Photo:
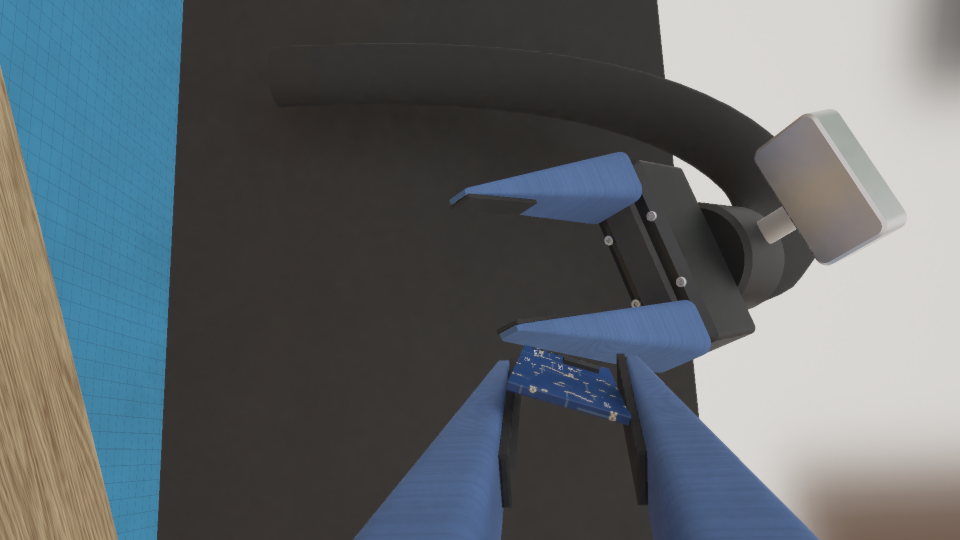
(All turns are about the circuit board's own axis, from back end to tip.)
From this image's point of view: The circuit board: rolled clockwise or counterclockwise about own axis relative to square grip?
Clockwise
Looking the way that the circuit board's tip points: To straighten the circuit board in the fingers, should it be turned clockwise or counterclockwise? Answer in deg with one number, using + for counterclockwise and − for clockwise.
18
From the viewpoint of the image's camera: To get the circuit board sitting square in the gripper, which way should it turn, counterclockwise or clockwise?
Counterclockwise
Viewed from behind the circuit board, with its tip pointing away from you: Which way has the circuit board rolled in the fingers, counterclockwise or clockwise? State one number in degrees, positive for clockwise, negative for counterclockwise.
18
